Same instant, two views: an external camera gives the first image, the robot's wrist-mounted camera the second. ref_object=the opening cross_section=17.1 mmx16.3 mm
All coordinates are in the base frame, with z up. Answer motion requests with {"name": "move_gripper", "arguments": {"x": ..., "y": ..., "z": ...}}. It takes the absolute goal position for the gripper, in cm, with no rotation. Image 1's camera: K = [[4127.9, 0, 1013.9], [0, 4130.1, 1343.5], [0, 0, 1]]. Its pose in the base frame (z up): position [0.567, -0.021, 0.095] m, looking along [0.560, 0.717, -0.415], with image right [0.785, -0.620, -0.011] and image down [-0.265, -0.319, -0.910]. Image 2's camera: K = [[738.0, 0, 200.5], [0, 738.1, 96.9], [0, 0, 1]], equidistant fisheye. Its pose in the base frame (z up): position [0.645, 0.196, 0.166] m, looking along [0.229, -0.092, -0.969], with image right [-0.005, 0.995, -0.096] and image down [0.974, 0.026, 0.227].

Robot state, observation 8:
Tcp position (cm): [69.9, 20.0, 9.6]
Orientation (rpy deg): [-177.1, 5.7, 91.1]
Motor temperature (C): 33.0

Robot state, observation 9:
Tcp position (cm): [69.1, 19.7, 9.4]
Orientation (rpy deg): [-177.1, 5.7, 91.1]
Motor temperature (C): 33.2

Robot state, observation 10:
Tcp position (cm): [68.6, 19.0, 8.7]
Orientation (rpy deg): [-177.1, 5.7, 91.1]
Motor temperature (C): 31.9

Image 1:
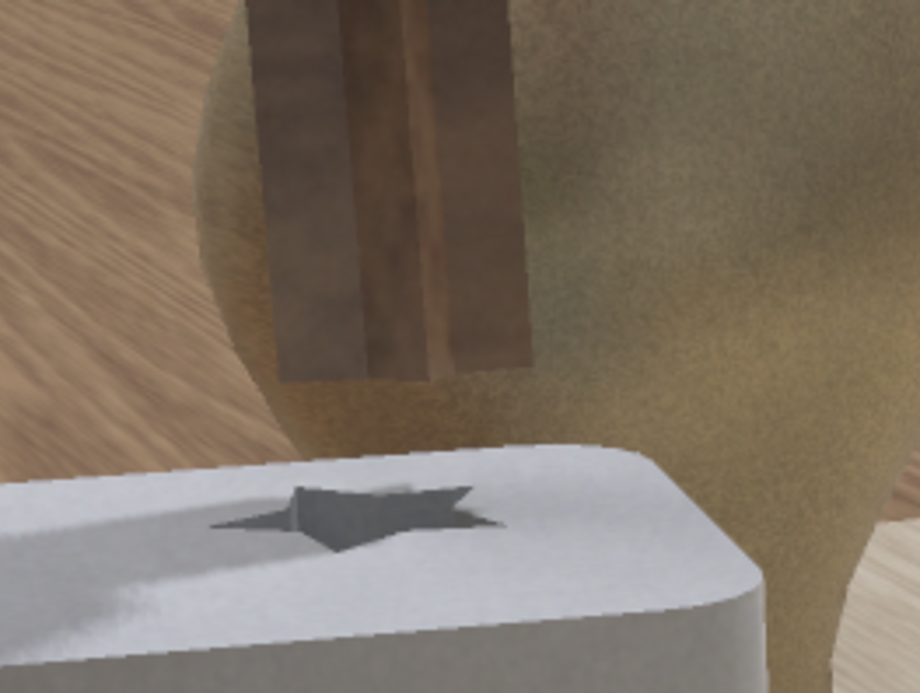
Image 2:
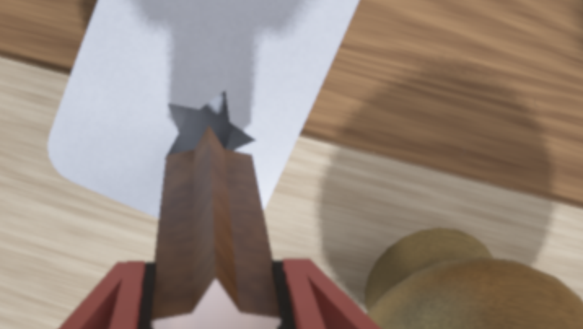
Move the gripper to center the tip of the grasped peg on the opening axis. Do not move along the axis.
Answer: {"name": "move_gripper", "arguments": {"x": 68.2, "y": 18.9, "z": 8.7}}

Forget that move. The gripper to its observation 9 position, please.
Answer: {"name": "move_gripper", "arguments": {"x": 69.1, "y": 19.7, "z": 9.4}}
